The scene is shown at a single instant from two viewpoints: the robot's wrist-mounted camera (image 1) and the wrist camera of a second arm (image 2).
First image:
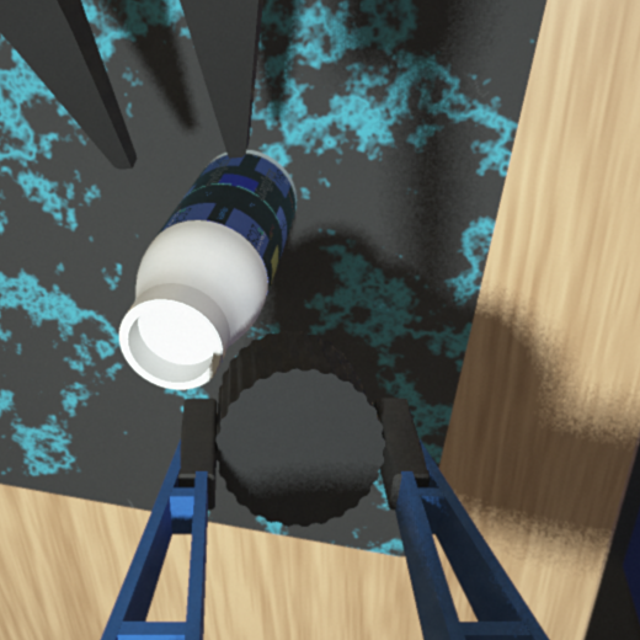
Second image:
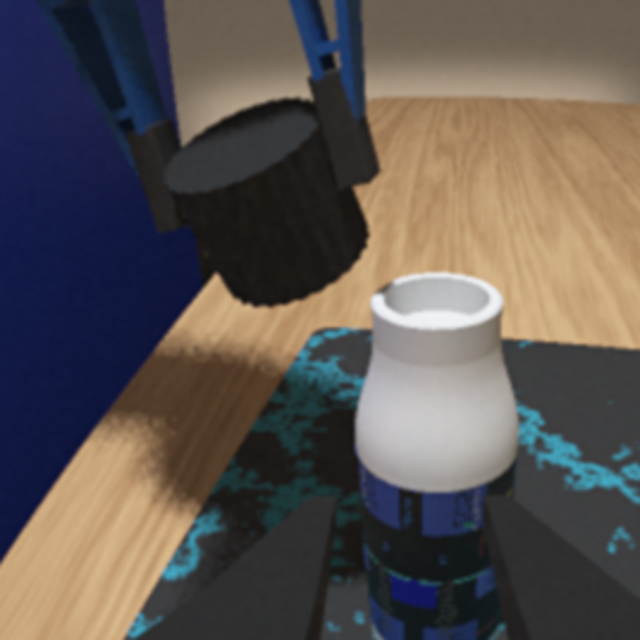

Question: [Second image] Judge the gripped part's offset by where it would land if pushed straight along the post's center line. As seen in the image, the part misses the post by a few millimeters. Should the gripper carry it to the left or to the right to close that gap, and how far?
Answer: To the right, 31.1 mm

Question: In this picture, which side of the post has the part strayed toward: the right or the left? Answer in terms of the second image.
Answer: It has strayed toward the left.

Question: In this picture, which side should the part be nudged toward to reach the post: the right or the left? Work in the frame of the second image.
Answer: It should be nudged toward the right.

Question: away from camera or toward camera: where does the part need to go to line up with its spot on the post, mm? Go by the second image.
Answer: toward camera, 14.2 mm

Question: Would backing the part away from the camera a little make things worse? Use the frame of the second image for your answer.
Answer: Yes

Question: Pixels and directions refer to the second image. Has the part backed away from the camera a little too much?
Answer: Yes

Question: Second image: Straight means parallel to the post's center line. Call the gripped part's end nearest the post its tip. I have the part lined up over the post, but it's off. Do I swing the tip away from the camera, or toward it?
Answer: Toward the camera.

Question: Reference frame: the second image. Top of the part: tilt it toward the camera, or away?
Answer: Away

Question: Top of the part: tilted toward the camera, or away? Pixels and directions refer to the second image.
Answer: Toward

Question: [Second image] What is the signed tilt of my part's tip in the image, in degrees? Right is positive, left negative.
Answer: 15.6°

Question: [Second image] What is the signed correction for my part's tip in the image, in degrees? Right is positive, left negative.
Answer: -15.6°
